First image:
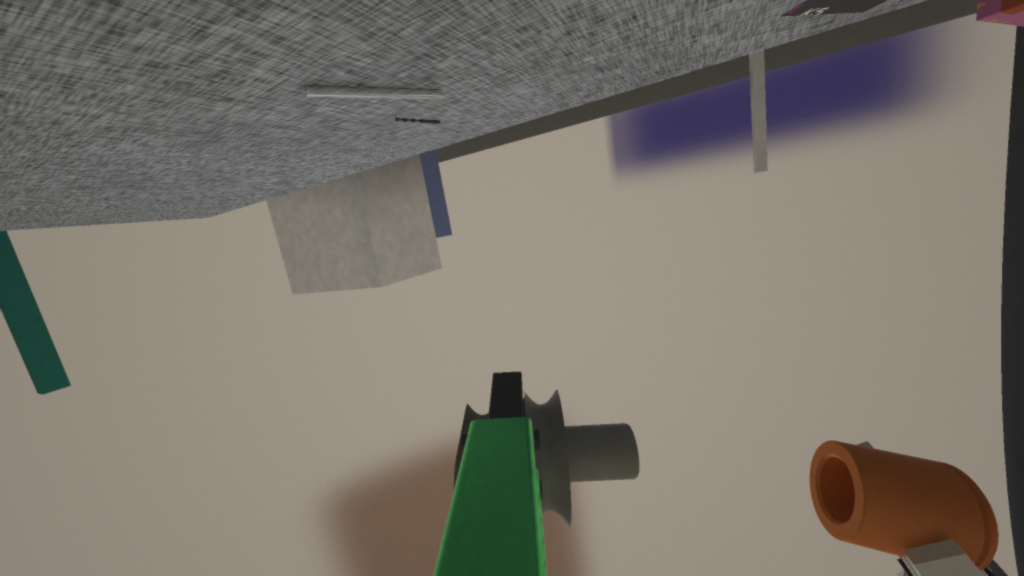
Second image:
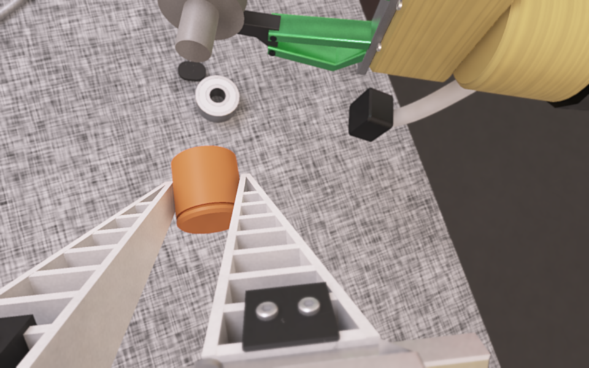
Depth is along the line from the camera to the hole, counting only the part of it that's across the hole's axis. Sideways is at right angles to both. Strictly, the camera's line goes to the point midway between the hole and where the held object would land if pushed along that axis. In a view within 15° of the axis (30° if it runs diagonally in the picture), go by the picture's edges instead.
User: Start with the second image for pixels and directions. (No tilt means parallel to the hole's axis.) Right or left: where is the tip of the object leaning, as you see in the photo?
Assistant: left

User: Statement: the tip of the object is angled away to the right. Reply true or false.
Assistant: false

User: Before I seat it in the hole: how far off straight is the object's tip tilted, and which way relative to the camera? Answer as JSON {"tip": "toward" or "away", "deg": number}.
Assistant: {"tip": "away", "deg": 7}

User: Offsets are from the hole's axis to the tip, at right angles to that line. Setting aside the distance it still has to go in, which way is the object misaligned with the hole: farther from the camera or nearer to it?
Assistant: Nearer

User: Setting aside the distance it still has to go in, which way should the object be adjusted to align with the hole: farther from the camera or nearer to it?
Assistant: Farther

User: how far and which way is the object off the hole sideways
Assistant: 1.5 mm right

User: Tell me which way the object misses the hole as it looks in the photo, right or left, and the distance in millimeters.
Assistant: Right, 1.5 millimeters

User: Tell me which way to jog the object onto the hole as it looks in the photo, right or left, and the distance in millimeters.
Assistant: Left, 1.5 millimeters
